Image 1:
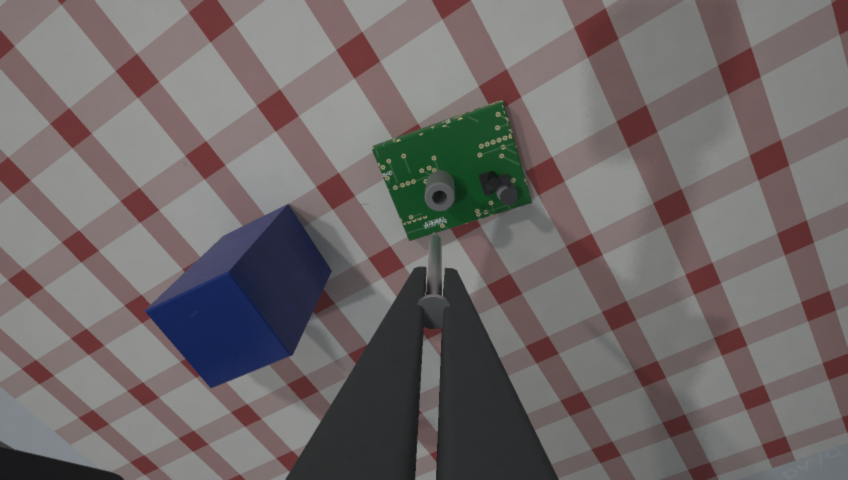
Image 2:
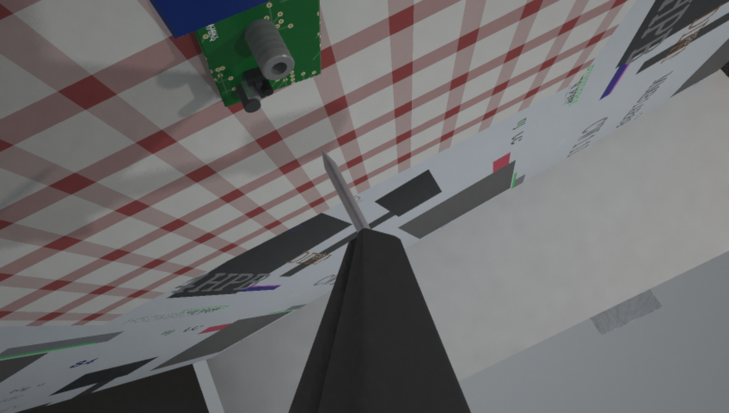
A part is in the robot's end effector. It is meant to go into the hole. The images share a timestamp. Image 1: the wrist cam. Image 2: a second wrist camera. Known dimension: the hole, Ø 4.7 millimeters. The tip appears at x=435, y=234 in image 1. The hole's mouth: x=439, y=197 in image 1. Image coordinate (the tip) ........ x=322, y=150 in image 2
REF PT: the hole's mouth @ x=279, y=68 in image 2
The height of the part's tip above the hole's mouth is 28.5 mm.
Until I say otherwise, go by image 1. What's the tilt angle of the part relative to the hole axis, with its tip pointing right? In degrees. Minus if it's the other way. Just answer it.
-1
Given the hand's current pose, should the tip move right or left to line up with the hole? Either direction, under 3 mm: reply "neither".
neither
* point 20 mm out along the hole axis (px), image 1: x=438, y=221
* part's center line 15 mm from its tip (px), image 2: x=347, y=199
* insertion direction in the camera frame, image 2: [-0.45, -0.85, 0.28]
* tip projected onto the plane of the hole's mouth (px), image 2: x=279, y=67
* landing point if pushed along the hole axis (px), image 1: x=437, y=197
